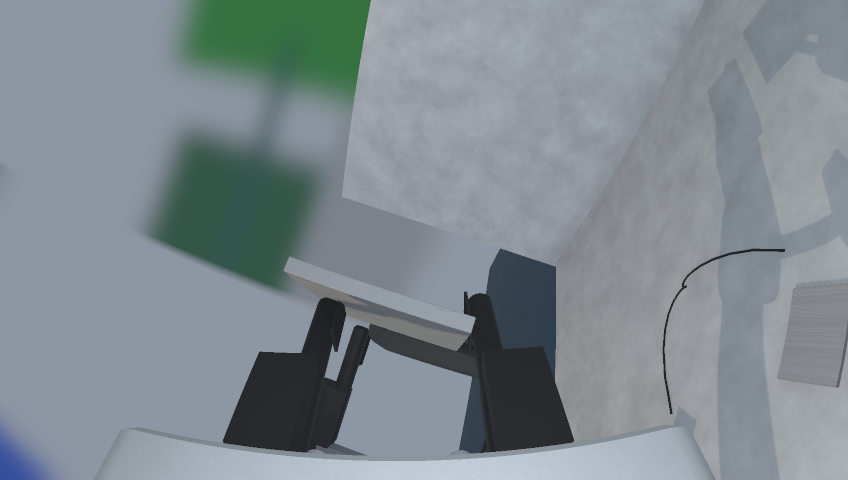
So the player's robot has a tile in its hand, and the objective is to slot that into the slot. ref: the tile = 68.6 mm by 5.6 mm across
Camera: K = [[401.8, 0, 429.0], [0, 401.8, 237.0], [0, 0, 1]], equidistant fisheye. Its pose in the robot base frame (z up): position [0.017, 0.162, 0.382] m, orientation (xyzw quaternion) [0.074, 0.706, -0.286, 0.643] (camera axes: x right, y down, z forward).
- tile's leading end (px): [396, 326]
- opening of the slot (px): [438, 340]
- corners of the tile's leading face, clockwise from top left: [339, 301], [459, 341], [456, 351], [336, 311]
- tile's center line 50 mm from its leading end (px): [386, 311]
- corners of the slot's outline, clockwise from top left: [385, 318], [495, 351], [492, 362], [381, 328]
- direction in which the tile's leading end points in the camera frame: [0.01, 0.35, 0.94]

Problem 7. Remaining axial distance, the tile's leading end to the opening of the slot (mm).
Can't tell exactly when looking along the axis: roughly 11 to 37 mm. A side view would help.
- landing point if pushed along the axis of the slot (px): [400, 332]
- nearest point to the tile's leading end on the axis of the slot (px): [439, 336]

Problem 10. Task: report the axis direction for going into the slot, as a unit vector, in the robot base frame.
[0.97, -0.19, -0.12]

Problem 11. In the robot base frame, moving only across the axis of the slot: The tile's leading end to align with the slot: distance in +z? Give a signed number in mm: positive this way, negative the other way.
-23.0

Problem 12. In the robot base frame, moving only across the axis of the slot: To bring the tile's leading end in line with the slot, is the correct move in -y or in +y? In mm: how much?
-y, 1.3 mm

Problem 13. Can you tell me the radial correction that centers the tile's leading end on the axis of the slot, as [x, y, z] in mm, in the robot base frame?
[-3.1, -1.3, -23.0]

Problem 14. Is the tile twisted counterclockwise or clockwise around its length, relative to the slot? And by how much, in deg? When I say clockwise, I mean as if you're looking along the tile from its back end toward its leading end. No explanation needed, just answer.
0°

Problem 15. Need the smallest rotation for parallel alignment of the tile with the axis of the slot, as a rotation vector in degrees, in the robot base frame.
[0, 0, 0]

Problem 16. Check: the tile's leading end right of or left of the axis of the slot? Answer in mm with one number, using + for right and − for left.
-22.7

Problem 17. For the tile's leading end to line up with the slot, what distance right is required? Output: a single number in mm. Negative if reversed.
22.7

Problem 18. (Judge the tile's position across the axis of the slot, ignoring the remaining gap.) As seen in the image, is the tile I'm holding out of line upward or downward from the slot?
upward

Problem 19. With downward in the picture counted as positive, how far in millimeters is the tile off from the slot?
-4.9 mm

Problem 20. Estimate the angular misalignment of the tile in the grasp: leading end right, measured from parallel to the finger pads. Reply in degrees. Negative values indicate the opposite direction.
0

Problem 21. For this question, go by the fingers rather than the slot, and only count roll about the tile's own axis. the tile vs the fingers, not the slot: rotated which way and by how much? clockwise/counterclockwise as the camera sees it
clockwise, 20°

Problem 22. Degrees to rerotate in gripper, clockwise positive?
-20°
